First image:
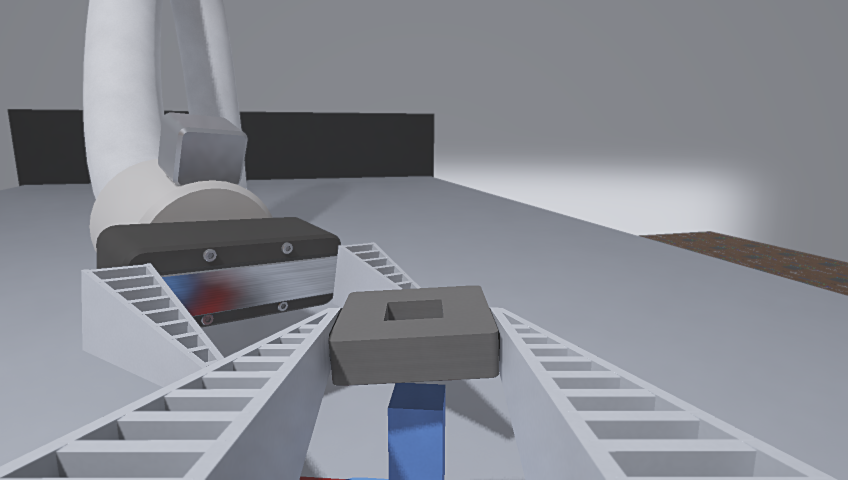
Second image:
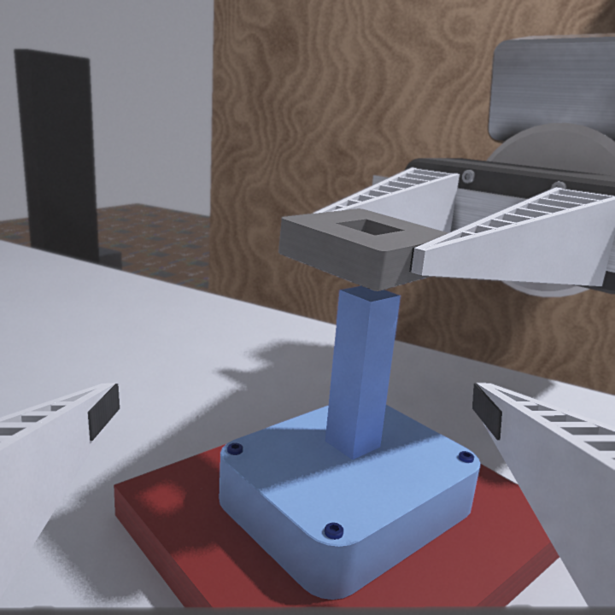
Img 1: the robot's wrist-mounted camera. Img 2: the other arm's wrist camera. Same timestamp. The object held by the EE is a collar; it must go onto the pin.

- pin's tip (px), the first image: [417, 395]
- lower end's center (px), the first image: [416, 349]
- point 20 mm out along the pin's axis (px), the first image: [417, 313]
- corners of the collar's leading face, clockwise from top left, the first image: [352, 327], [481, 320], [500, 378], [331, 387]
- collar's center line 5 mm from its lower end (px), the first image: [415, 329]
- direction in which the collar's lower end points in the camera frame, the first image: [0.06, 0.98, 0.19]
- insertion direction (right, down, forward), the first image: [0.00, 0.98, 0.20]
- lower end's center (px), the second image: [364, 261]
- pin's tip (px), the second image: [369, 292]
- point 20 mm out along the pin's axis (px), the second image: [378, 222]
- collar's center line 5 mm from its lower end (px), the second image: [367, 244]
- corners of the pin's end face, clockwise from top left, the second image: [339, 289], [369, 284], [400, 295], [370, 301]
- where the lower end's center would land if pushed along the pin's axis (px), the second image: [361, 295]
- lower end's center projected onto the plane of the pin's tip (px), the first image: [416, 386]

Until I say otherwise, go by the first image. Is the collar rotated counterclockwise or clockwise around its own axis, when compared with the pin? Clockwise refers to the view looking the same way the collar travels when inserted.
counterclockwise

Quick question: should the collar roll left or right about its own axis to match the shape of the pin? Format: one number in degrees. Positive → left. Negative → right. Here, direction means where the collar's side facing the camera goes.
+5

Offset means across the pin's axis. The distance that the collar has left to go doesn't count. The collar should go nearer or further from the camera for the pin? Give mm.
Nearer, 4.3 mm.

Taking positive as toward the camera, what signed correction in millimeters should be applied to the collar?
+4.3 mm

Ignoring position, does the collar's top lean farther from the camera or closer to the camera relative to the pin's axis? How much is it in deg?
0°

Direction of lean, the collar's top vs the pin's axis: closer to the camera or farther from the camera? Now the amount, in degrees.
0°

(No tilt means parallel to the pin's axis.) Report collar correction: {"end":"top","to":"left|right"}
{"end":"top","to":"right"}
